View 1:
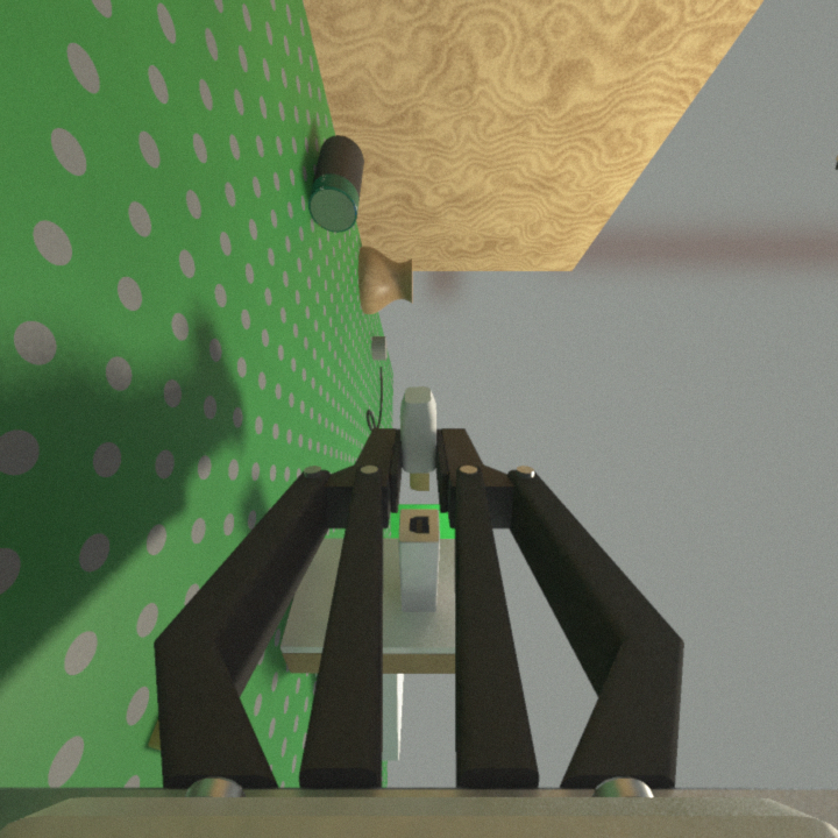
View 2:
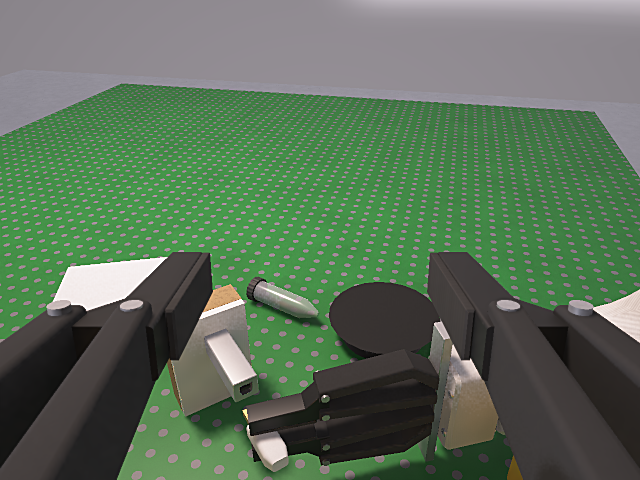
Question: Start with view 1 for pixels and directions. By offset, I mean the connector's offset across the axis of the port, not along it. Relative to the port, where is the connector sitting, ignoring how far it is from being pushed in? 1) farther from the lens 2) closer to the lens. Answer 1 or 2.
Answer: 1
